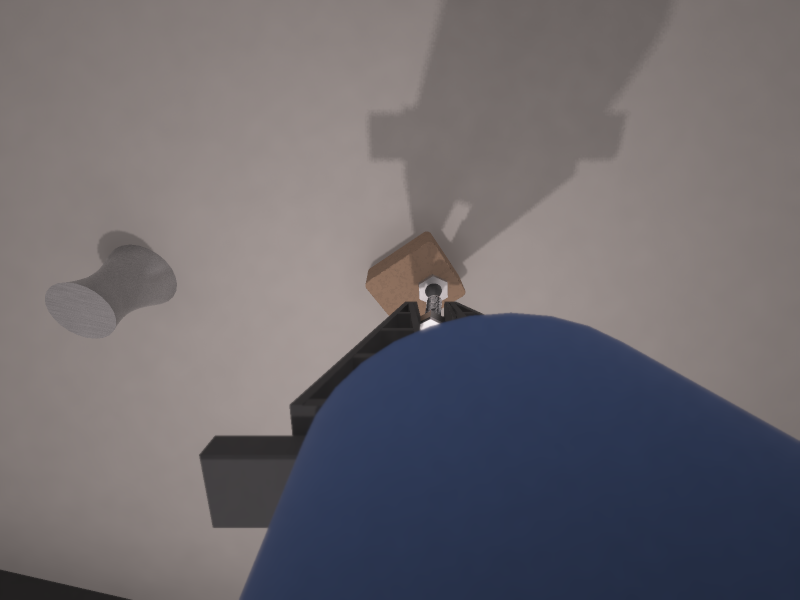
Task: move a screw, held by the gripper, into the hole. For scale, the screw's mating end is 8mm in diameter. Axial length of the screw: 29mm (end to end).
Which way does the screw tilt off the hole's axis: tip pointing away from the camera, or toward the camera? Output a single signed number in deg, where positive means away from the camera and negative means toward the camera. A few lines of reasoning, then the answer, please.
Tip at (434, 301)
20 mm back along its center line: (432, 320)
If it were straight, that would be at (438, 321)
The difference has a component of 1.5 px toward the camera
At about 1.79 px/mm, that's 1.5 / 1.79 = 0.8 mm
Its back end leans asin(0.8 / 20) = 2° that way, so its tip points away from the camera
Final answer: 2
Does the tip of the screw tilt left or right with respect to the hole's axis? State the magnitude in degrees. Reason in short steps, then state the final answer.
Tip at (434, 301)
20 mm back along its center line: (432, 320)
If it were straight, that would be at (438, 321)
The difference has a component of 6.5 px left
At about 2.12 px/mm, that's 6.5 / 2.12 = 3.1 mm
Its back end leans asin(3.1 / 20) = 9° that way, so its tip points right
Final answer: 9° right
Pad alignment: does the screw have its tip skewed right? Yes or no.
yes
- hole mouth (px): (433, 291)
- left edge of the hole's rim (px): (425, 293)
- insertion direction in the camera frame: [0.00, -0.47, 0.88]
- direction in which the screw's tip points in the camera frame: [0.16, -0.47, 0.87]
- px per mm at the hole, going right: 1.8
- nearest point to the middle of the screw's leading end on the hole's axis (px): (435, 300)
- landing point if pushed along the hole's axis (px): (432, 291)
